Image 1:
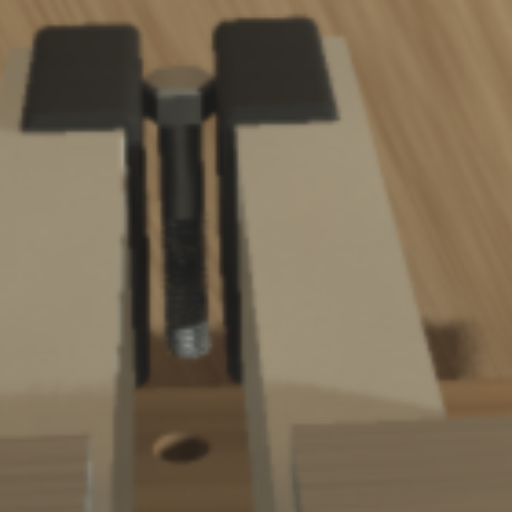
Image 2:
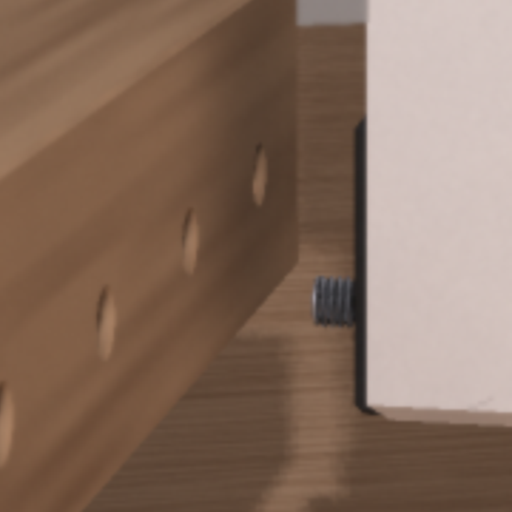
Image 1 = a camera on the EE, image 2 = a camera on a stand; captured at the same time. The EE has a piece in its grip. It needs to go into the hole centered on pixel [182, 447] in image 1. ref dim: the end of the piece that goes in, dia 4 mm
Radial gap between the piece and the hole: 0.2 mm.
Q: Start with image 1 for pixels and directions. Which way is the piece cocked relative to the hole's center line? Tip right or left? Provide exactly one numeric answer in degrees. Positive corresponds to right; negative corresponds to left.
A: 0.0

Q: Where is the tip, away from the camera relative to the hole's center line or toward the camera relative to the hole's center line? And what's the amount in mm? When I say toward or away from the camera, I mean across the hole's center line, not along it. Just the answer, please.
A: Away, 9.4 mm

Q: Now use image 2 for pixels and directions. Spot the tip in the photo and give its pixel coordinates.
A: (315, 301)

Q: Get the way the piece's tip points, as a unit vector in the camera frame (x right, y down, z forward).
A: [-0.98, -0.03, 0.19]

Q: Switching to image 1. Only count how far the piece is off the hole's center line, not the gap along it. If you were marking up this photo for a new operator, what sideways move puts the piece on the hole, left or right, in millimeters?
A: Left, 0.8 mm

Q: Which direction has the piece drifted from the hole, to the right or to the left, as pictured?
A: It has drifted to the right.

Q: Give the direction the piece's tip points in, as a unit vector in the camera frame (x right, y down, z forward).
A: [0.02, 0.95, 0.32]

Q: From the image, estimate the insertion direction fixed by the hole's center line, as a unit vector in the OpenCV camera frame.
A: [0.02, 0.95, 0.32]

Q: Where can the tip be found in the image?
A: (187, 347)

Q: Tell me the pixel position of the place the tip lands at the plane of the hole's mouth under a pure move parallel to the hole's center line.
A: (189, 391)

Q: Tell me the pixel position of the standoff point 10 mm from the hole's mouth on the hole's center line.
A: (178, 342)

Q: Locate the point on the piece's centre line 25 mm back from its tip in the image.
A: (178, 83)

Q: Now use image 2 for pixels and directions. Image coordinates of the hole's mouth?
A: (259, 175)

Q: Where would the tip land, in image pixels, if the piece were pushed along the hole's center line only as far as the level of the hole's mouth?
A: (259, 299)

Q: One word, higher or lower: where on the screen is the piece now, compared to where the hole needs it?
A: lower
